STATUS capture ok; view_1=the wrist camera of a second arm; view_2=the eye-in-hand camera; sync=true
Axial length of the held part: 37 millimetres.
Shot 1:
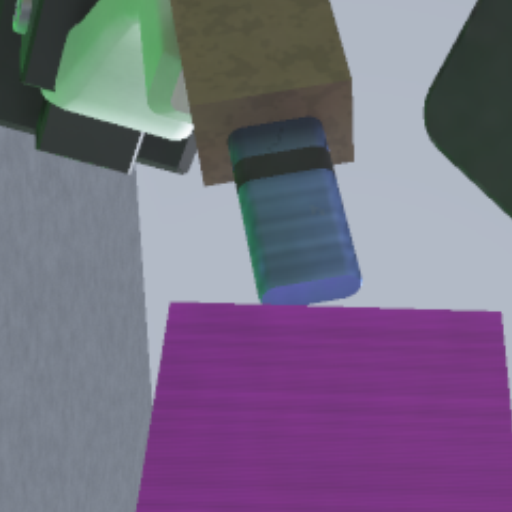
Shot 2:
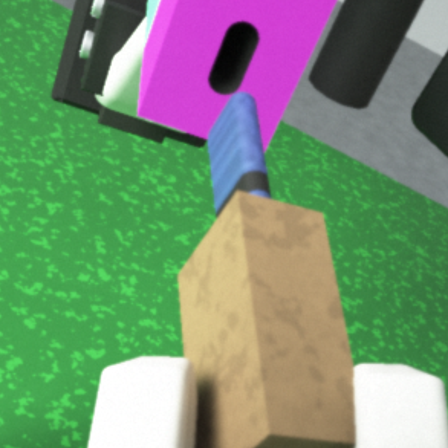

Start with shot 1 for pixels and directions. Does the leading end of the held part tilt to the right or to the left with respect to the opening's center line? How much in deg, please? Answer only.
right, 12 degrees
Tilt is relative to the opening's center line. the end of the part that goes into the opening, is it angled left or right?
right
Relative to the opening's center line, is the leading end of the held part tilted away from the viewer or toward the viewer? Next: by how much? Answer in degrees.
away, 8 degrees
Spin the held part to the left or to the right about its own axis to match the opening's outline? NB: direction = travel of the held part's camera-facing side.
right
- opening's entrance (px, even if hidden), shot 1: [332, 392]
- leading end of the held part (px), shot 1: [311, 292]
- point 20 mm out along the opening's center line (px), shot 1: [338, 200]
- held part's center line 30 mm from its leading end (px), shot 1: [247, 14]
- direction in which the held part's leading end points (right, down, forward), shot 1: [0.18, 0.86, -0.47]
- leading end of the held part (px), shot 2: [230, 118]
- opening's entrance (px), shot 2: [233, 59]
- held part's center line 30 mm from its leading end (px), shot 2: [266, 387]
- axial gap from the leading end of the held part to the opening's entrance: 9.6 mm
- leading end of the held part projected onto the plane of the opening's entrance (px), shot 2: [227, 73]
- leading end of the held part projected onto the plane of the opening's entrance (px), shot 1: [306, 391]
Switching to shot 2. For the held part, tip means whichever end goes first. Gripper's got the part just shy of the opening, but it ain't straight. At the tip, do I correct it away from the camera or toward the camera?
Away
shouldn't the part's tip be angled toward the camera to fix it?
no
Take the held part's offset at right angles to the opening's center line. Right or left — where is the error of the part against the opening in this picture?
Left
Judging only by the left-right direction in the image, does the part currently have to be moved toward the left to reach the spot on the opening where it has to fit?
No
